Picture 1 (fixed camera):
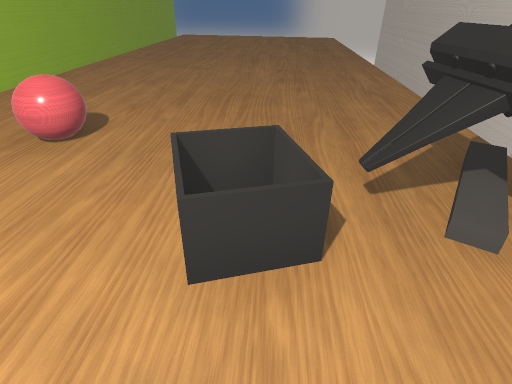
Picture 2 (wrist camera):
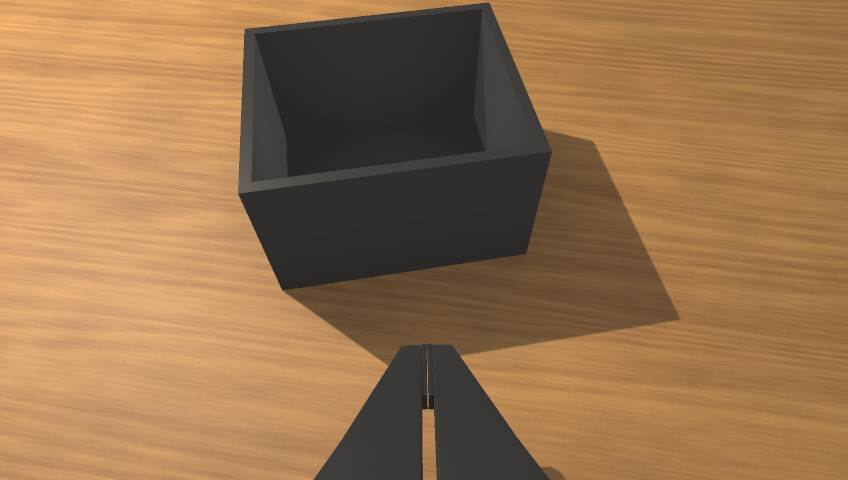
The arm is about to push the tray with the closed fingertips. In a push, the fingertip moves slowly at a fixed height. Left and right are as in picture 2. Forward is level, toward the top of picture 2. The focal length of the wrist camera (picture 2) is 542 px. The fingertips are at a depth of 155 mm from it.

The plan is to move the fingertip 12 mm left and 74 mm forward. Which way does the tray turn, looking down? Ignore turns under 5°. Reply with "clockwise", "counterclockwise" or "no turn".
no turn

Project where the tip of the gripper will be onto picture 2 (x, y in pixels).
[393, 160]

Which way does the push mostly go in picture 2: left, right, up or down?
up

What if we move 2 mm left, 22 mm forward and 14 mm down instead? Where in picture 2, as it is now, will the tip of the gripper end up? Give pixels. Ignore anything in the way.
[420, 305]

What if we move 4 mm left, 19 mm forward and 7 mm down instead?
[413, 303]

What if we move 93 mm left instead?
[106, 351]
